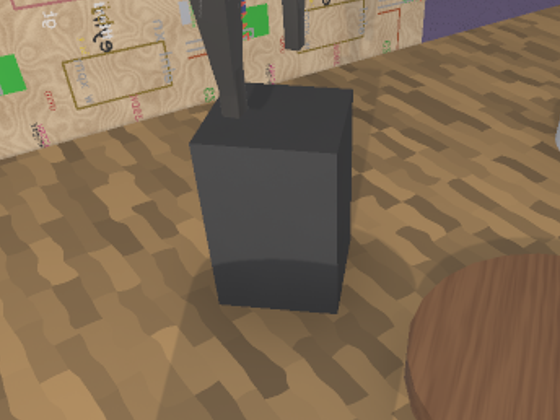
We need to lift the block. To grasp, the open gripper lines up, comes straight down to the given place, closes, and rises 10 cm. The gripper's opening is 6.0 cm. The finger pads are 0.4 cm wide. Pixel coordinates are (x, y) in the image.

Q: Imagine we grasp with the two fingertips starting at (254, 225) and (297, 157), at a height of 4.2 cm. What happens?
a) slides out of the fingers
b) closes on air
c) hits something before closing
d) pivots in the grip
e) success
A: c
